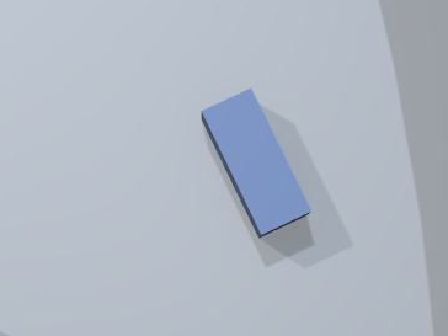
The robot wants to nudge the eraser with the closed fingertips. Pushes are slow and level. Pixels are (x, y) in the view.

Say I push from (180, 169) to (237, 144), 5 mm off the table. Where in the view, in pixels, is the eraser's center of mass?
(255, 164)

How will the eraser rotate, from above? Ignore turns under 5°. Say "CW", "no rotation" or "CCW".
CW
